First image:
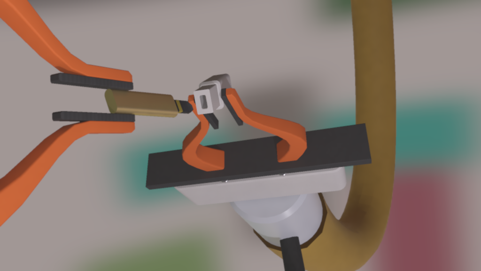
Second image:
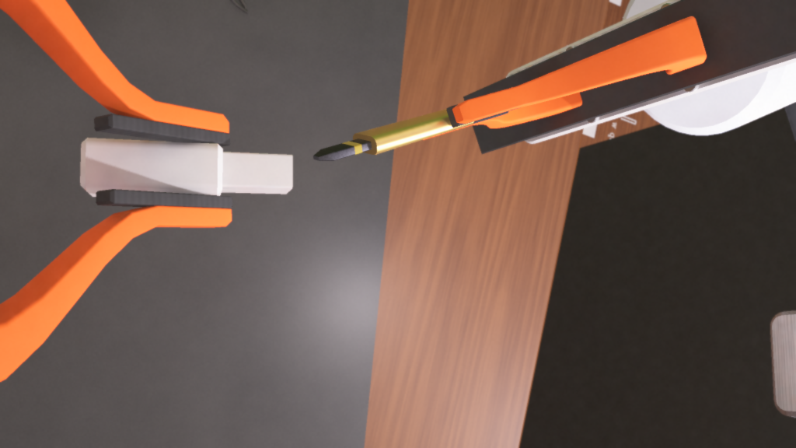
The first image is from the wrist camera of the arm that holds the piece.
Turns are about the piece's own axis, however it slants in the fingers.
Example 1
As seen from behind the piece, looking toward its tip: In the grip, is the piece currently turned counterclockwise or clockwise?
Counterclockwise
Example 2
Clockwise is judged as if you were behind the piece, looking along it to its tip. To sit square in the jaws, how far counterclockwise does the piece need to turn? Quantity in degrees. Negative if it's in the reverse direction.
-21
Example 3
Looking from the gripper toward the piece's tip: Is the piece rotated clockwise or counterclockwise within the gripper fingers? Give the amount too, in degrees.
Counterclockwise, 21 deg
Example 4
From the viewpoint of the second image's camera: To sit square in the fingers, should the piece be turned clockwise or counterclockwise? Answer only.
Counterclockwise
